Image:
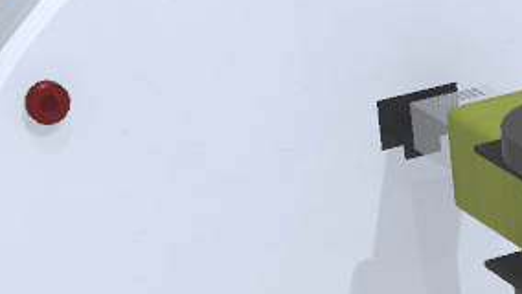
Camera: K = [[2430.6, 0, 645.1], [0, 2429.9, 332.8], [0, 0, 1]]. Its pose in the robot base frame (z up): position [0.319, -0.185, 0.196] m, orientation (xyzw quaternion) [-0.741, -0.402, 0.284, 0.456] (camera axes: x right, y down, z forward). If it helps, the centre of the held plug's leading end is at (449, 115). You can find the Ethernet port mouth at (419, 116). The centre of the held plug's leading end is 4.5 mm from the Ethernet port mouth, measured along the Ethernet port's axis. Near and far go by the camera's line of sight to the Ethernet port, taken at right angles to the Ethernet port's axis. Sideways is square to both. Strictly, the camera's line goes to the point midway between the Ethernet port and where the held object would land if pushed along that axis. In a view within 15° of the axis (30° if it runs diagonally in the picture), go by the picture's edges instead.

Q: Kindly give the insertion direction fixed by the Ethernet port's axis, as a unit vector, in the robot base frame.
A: [-1.00, 0.00, 0.00]
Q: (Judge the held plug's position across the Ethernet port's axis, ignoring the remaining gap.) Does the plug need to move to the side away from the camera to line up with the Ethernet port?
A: No
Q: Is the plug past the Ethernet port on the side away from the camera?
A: Yes
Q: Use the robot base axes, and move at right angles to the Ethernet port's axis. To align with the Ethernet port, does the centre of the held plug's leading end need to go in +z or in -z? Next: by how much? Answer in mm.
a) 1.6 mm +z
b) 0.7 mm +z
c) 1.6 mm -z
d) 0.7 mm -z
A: d
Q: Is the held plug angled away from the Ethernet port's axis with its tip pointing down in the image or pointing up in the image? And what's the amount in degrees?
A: 0.0°
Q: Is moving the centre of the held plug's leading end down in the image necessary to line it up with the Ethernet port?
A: yes
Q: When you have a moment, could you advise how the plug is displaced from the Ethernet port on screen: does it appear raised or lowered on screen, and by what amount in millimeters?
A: Raised, 2.1 mm
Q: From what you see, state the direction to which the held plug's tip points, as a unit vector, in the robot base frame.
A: [-1.00, 0.00, 0.00]
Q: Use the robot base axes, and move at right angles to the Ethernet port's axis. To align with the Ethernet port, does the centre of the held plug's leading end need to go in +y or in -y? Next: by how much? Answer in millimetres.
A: -y, 2.5 mm
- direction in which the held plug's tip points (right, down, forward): [-0.52, -0.34, 0.79]
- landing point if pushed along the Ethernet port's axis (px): (434, 107)
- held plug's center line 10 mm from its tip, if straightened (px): (483, 135)
